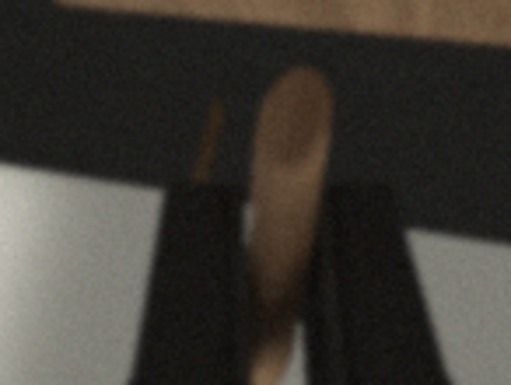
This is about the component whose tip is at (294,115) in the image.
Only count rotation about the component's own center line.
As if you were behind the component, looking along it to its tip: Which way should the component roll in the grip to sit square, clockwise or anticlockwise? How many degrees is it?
15 degrees clockwise
